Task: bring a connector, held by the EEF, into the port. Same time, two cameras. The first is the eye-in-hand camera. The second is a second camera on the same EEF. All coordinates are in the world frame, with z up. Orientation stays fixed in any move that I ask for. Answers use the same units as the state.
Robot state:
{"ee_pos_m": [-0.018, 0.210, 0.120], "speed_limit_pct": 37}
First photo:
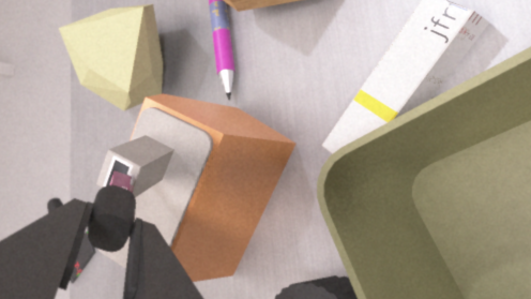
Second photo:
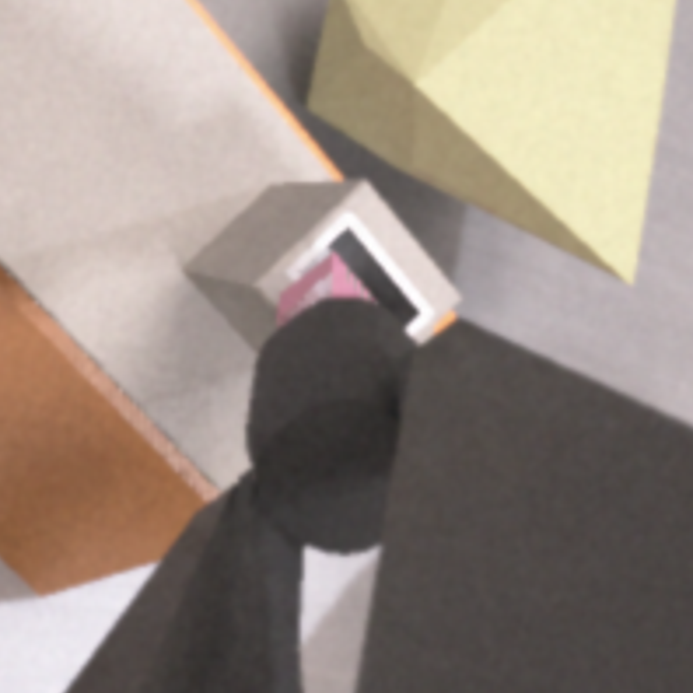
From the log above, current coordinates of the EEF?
[-0.018, 0.210, 0.120]
